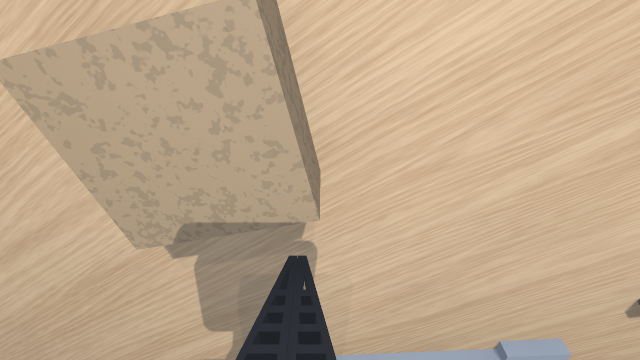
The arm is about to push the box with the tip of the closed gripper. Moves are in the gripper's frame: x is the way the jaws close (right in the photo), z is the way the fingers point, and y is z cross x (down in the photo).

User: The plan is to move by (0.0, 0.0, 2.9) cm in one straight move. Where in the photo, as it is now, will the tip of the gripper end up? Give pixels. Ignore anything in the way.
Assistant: (302, 215)

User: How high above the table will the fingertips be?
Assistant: -0.5 cm

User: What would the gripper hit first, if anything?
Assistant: The table

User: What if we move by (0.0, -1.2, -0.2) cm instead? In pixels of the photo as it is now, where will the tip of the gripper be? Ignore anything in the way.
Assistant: (296, 244)
